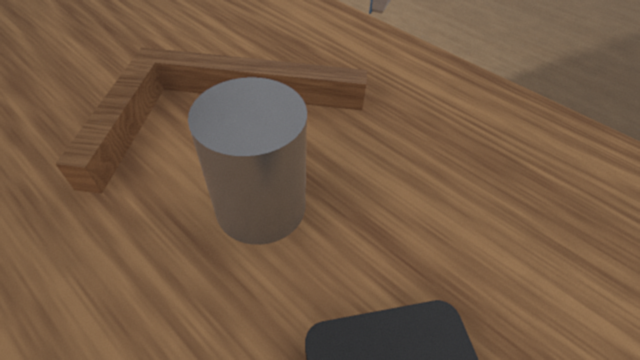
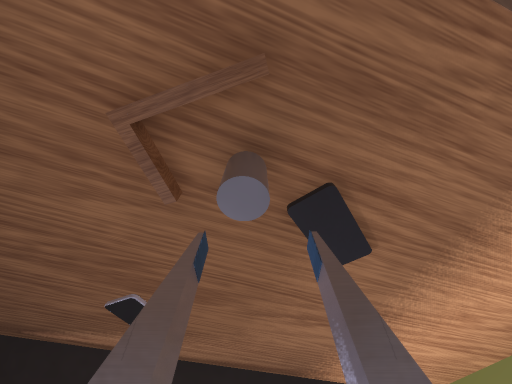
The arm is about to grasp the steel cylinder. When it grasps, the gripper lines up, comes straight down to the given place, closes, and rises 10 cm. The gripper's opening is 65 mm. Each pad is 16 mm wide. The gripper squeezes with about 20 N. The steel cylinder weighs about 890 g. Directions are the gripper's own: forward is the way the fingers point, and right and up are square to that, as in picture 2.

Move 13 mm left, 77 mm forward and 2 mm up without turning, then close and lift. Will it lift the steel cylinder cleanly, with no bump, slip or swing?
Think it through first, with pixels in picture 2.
Open fingertips: (210, 182) and (277, 181)
Their height above the table: 41 mm
Way in: clear.
The fingers overlap it by 23 mm from their tips.
Width at the pads: 47 mm
Once gripped, the pads press on it head-on.
Weight: about 890 g
Center of mass: (245, 183), 6 mm horizontally from the middle of where it's gripped
The pads can hold that.
Answer: Yes
